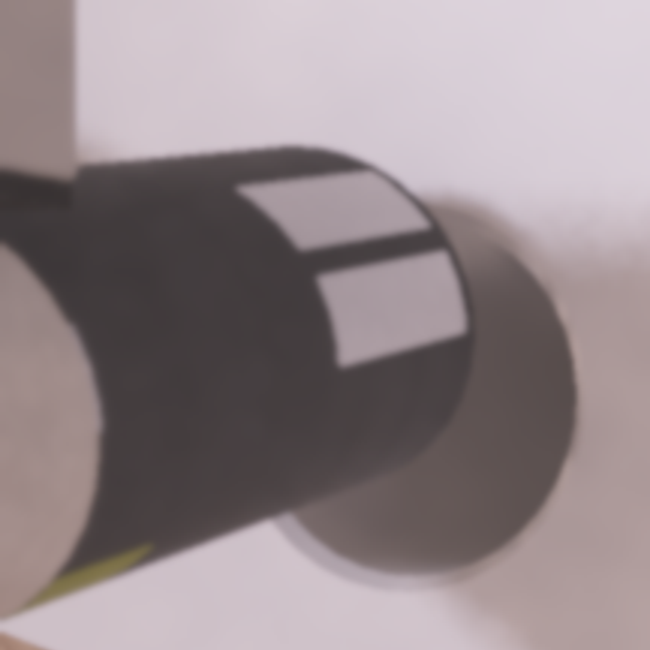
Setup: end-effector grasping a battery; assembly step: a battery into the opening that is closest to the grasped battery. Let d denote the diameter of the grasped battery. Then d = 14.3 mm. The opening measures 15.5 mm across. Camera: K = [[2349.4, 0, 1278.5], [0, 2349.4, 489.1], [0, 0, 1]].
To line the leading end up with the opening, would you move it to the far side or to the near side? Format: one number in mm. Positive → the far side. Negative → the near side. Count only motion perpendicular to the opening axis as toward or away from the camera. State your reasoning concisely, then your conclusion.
Leading end at (315, 317), opening at (404, 397)
Gap along the axis ≈ 3.8 mm
Pushed straight in, it lands at (368, 323)
Its miss has a component of 42.0 px to the far side
Scale that way ≈ 20.99 px/mm
Offset = 42.0 / 20.99 = 2.0 mm
Answer: -2.0

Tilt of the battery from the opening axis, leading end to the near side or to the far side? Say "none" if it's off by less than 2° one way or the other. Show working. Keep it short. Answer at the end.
Leading end at (315, 317)
10 mm back along its center line: (175, 349)
If it were straight, that would be at (154, 298)
The difference has a component of 21.4 px to the near side
At about 23.66 px/mm, that's 21.4 / 23.66 = 0.9 mm
Its tail end leans asin(0.9 / 10) = 5° that way, so its leading end points to the far side
Answer: far side

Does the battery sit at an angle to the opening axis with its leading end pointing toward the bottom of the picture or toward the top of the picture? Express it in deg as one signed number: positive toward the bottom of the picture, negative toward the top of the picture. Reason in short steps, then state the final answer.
Leading end at (315, 317)
10 mm back along its center line: (175, 349)
If it were straight, that would be at (154, 298)
The difference has a component of 49.3 px toward the bottom of the picture
At about 26.76 px/mm, that's 49.3 / 26.76 = 1.8 mm
Its tail end leans asin(1.8 / 10) = 10° that way, so its leading end points toward the top of the picture
Answer: -10

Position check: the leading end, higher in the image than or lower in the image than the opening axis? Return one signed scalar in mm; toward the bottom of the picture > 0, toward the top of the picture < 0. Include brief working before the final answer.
Leading end at (315, 317), opening at (404, 397)
Gap along the axis ≈ 3.8 mm
Pushed straight in, it lands at (368, 323)
Its miss has a component of 69.7 px toward the top of the picture
Scale that way ≈ 23.23 px/mm
Offset = 69.7 / 23.23 = 3.0 mm
Answer: -3.0

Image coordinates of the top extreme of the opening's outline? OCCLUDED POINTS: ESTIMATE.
(420, 217)

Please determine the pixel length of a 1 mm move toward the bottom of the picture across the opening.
23.3

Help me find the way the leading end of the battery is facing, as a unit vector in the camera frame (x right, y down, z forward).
[0.13, -0.19, 0.97]
